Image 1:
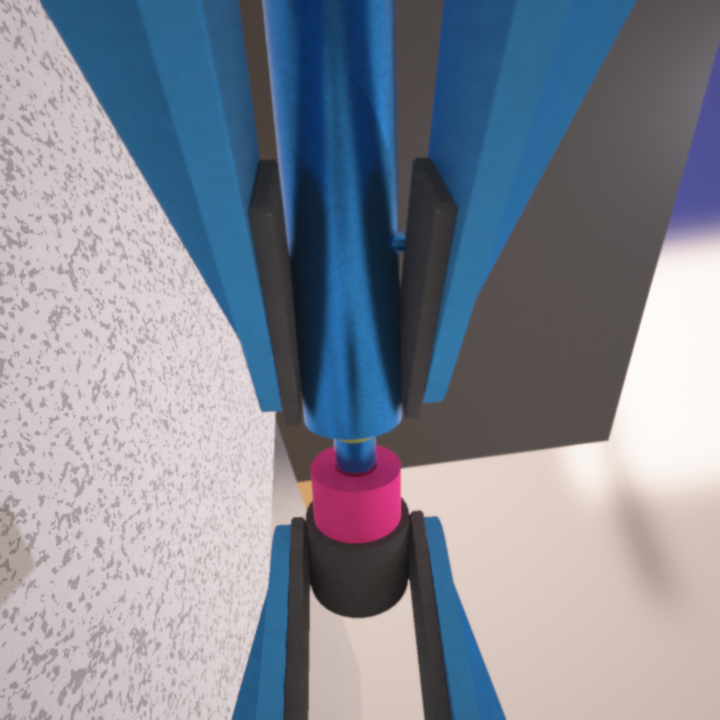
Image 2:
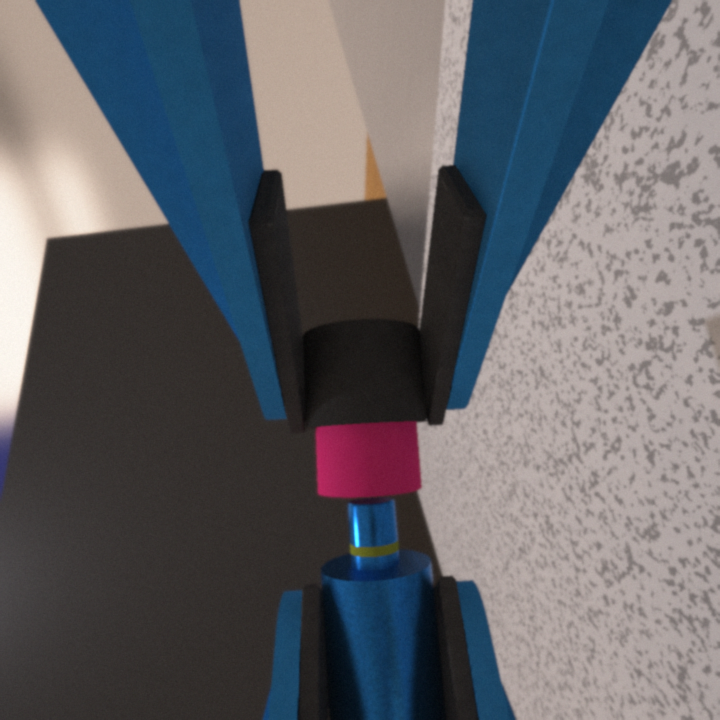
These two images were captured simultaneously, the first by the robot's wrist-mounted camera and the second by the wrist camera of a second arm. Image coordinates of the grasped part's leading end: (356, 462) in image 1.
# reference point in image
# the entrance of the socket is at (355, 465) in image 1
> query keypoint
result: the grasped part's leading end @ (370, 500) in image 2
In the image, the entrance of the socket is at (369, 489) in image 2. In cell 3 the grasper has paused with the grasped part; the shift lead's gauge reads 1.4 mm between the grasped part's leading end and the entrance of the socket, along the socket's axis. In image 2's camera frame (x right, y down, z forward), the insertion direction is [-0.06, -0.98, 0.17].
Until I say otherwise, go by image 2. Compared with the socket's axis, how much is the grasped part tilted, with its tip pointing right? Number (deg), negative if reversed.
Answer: -1
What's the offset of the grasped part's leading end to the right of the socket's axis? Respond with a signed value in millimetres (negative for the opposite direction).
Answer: 0.0
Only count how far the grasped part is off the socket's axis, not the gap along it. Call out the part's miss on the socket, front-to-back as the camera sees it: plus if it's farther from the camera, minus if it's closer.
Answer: -1.3 mm
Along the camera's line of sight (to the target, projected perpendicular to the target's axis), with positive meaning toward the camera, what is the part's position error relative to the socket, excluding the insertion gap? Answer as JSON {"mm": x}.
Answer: {"mm": 1.3}
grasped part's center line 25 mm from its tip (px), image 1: (347, 316)
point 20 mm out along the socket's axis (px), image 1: (352, 354)
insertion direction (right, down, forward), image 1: [0.02, 0.95, 0.31]
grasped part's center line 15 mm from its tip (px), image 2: (379, 611)
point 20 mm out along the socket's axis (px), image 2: (378, 634)
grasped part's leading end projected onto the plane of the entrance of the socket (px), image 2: (370, 490)
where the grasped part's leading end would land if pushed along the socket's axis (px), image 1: (356, 469)
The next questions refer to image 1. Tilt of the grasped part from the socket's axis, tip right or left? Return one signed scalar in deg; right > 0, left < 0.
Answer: 1
